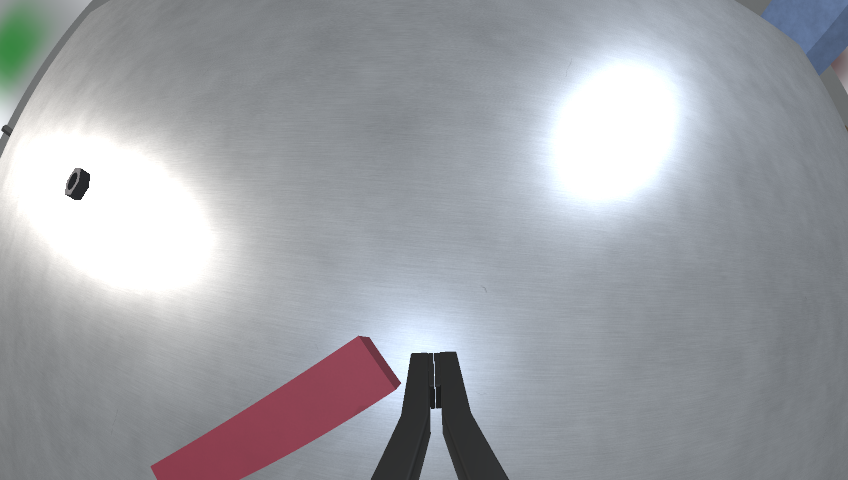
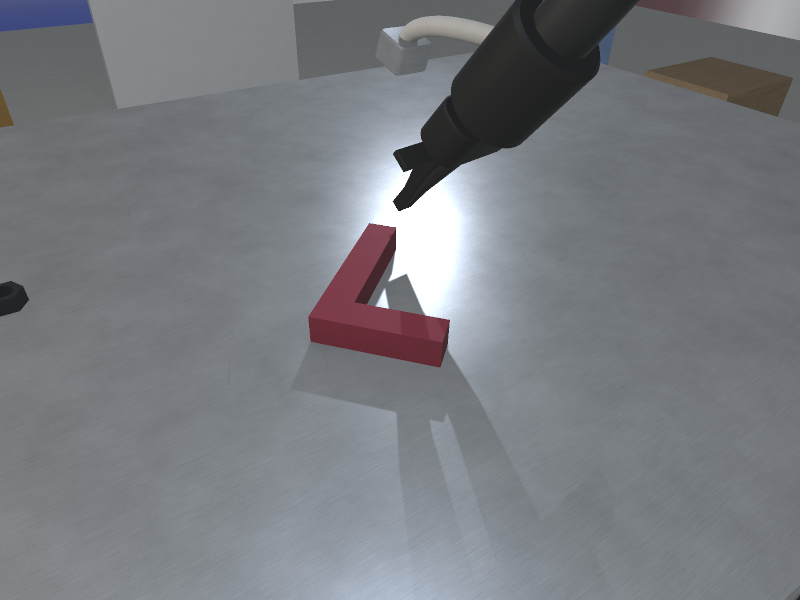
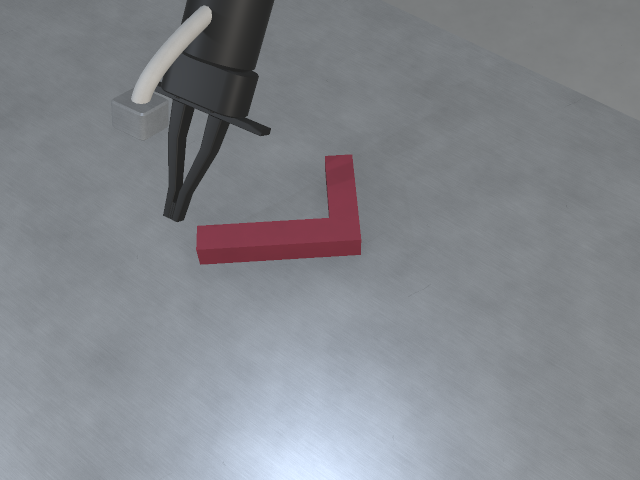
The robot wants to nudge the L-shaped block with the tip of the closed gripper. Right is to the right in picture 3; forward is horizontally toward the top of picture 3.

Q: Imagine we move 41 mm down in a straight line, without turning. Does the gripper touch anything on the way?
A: Yes
